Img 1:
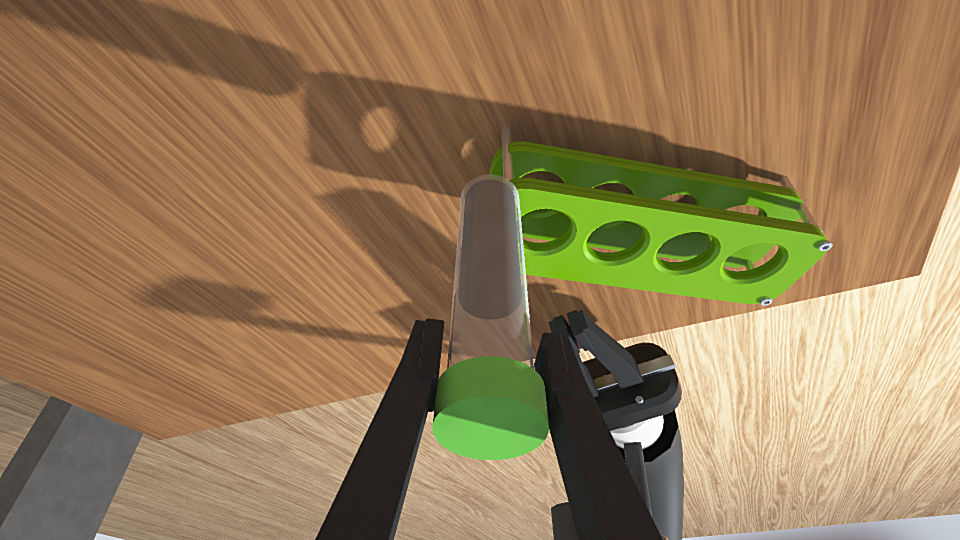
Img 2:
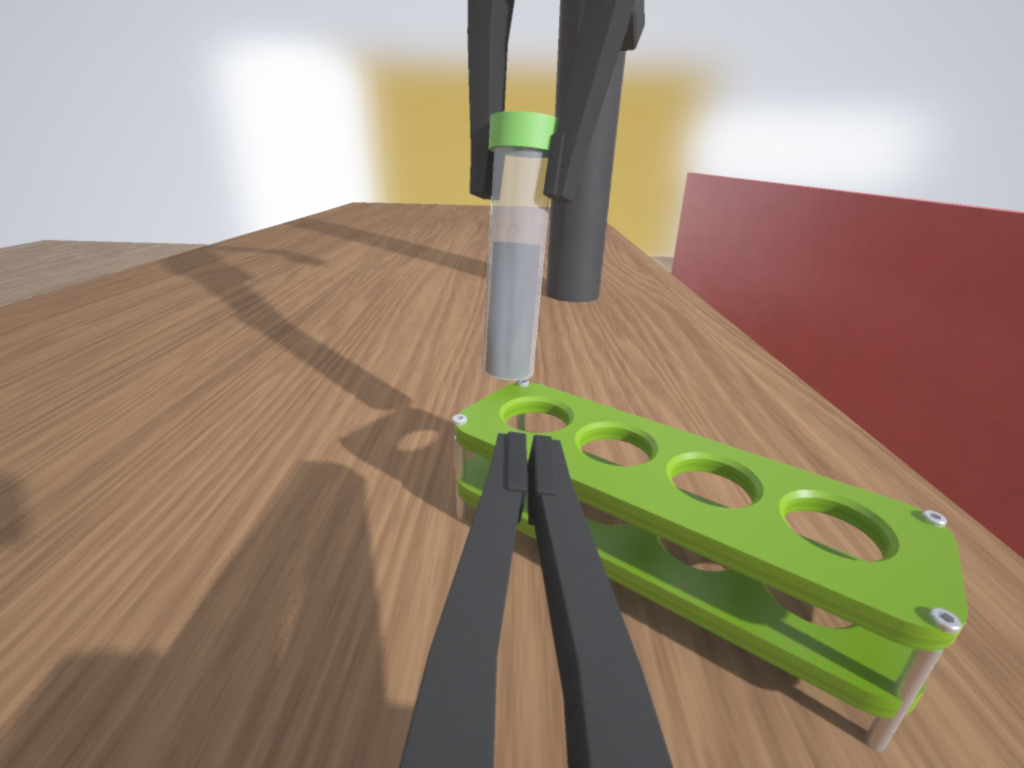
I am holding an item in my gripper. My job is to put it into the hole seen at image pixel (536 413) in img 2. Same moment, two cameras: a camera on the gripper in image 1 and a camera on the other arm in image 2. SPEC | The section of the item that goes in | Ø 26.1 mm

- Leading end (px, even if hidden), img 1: (489, 199)
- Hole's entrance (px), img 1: (542, 233)
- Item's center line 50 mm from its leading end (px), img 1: (490, 271)
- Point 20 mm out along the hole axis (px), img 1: (546, 264)
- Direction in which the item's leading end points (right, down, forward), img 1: [0.01, -0.65, 0.76]
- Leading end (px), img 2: (506, 374)
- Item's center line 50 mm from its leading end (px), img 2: (514, 273)
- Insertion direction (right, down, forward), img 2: [-0.03, 0.91, 0.42]
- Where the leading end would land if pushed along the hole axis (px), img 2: (506, 380)
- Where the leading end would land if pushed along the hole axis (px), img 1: (489, 194)
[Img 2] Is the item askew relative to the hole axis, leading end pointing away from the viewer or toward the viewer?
Toward
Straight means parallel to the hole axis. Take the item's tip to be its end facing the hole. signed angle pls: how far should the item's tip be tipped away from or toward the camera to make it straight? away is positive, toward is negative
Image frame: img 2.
+8°
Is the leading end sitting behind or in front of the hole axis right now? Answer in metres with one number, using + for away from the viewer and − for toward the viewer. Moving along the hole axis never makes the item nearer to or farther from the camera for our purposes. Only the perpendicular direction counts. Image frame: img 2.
0.0334
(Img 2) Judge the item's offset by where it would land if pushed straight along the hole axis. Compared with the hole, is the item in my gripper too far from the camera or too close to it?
It's too far from the camera.
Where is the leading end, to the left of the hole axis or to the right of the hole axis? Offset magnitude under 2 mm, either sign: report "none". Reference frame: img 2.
Left
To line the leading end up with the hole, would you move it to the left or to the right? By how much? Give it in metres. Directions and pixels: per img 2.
Right, 0.0146 m
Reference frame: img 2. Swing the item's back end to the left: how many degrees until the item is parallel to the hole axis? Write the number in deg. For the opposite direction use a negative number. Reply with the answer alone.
3
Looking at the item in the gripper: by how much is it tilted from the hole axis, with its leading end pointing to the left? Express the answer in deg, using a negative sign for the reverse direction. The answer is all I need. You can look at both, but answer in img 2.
3
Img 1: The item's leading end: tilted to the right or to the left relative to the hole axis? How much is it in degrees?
0 degrees
